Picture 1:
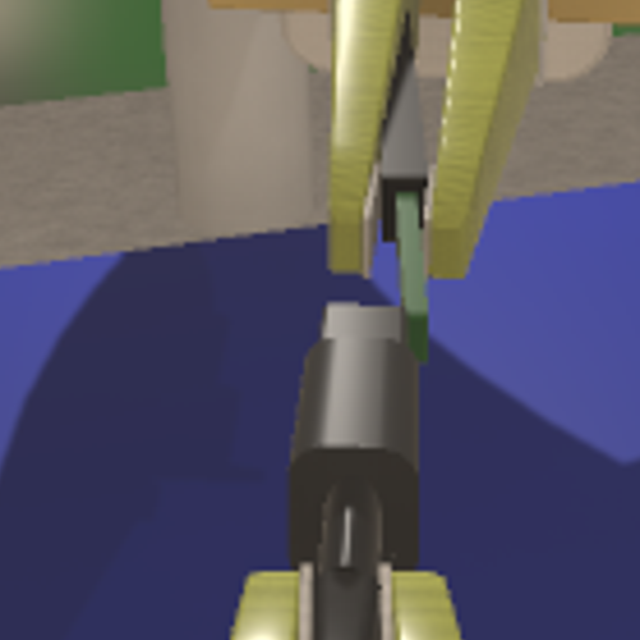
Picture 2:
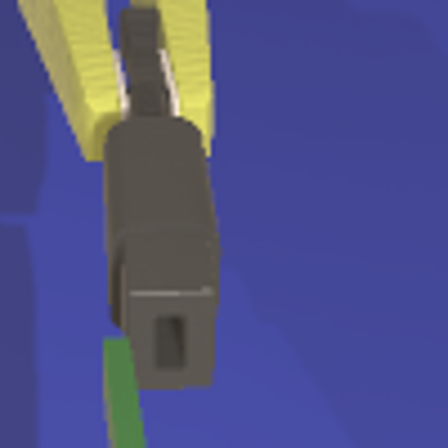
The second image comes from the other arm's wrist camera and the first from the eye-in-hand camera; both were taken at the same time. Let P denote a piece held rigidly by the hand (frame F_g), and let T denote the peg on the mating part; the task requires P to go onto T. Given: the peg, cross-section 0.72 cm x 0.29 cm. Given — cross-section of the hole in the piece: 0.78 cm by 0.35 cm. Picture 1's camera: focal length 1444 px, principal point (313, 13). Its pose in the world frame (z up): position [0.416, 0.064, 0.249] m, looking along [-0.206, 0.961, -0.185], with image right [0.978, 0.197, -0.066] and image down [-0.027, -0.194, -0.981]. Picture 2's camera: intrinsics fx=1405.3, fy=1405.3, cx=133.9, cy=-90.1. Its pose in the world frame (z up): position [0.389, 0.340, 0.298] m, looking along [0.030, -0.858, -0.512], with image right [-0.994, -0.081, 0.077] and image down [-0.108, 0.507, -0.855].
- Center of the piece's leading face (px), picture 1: (364, 356)
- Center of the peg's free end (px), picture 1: (416, 340)
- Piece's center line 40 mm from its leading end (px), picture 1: (349, 567)
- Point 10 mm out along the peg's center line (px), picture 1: (421, 389)
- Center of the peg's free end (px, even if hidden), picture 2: (115, 362)
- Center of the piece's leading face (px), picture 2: (170, 342)
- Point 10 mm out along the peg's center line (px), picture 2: (108, 306)
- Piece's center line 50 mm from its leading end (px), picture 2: (146, 100)
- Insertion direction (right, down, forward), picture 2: [0.10, 0.35, -0.93]
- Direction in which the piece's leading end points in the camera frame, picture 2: [0.05, 0.43, -0.90]
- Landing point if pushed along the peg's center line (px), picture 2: (174, 360)
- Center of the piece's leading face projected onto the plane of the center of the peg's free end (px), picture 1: (364, 342)
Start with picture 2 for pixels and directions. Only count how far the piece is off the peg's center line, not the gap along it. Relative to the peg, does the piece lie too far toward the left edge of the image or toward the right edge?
It lies too far toward the right edge.
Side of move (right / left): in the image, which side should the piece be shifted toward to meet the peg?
Left
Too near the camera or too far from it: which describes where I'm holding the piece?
Too far from it.
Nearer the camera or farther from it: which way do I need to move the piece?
Nearer the camera.
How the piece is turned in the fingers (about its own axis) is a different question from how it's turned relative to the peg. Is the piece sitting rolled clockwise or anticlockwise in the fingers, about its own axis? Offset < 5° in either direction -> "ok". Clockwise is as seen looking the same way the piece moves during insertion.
ok
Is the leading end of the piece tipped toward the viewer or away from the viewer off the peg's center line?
Away
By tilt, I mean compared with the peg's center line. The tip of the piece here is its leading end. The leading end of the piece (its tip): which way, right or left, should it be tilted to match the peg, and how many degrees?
Right, 4°
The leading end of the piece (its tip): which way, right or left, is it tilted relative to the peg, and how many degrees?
Left, 4°
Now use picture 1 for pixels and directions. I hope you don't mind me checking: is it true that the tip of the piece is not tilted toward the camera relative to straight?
Yes
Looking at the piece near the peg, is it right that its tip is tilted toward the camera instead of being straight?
No
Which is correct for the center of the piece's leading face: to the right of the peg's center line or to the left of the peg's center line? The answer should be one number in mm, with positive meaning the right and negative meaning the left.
-7
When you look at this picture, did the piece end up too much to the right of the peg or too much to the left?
left
